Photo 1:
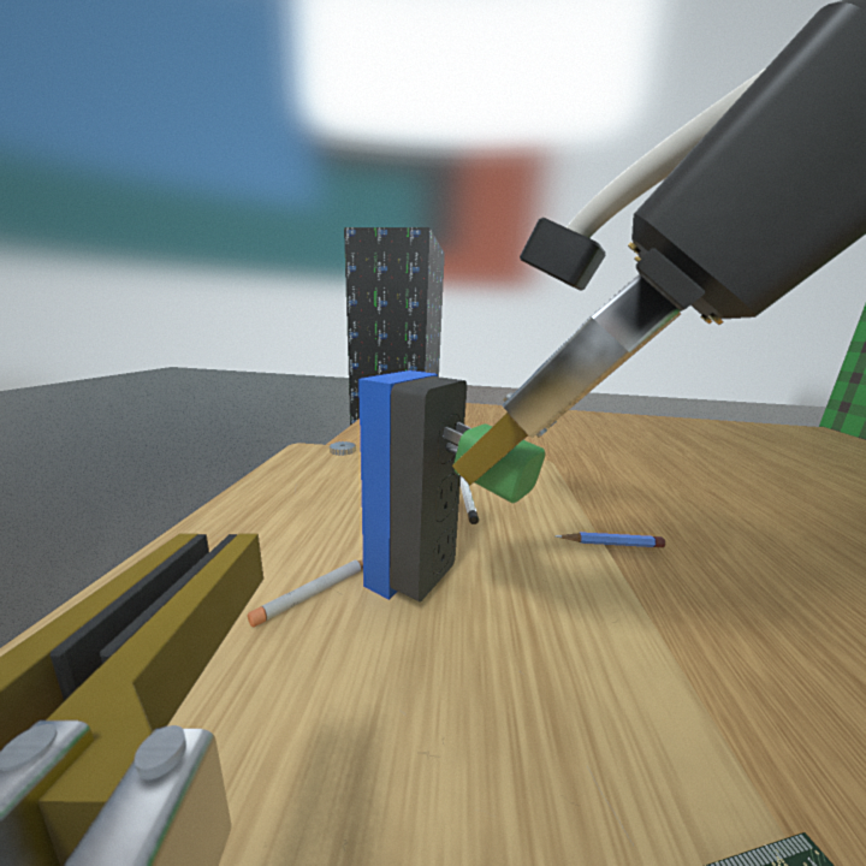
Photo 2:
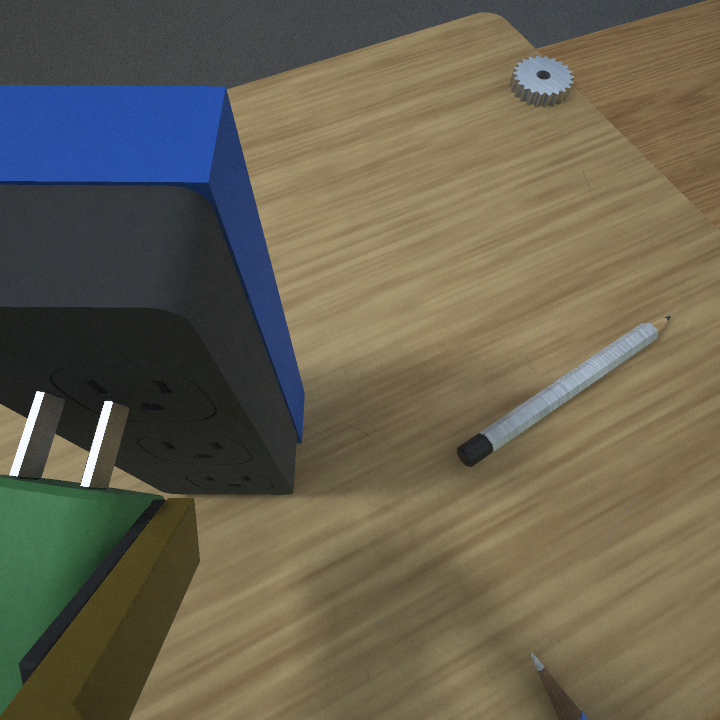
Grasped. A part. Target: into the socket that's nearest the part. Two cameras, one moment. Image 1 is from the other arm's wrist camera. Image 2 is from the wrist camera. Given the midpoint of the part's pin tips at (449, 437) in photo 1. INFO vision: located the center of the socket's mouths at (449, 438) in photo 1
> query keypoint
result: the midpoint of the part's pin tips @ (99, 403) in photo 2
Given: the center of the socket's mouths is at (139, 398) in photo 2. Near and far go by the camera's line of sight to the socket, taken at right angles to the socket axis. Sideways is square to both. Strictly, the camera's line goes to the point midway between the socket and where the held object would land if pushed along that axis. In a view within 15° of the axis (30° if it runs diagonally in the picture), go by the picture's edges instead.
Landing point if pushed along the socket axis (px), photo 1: (445, 436)
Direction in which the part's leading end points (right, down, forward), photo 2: [0.14, -0.95, 0.27]

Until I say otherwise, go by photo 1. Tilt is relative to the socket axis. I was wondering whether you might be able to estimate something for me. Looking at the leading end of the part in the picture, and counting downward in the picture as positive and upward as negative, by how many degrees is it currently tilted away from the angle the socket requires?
-12°

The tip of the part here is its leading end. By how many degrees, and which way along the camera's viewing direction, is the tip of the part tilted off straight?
4° away from the camera
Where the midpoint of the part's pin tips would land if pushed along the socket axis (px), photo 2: (102, 391)
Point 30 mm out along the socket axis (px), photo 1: (495, 449)

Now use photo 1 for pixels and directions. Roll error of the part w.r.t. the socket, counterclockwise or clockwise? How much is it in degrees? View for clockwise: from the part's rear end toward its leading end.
Counterclockwise, 1°
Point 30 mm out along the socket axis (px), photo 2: (106, 557)
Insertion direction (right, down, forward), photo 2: [0.00, -0.90, 0.43]
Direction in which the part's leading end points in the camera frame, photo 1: [-0.75, -0.37, 0.54]
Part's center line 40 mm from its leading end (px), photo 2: (33, 631)

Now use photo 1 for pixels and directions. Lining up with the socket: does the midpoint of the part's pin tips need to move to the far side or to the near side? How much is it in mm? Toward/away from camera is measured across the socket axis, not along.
Far side, 7 mm
